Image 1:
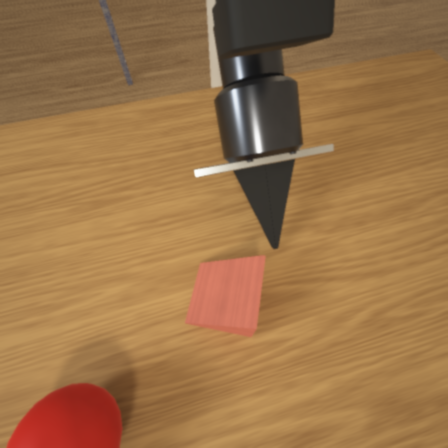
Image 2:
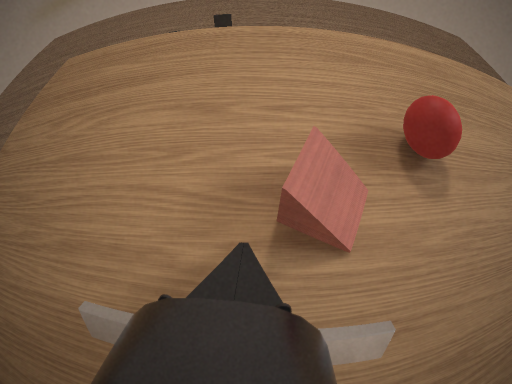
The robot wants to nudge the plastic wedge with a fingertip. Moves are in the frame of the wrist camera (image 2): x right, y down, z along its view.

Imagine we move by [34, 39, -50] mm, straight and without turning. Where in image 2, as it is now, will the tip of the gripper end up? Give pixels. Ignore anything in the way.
[312, 342]

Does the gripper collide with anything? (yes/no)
no

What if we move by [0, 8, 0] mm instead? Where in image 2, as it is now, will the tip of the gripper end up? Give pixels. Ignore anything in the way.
[244, 256]
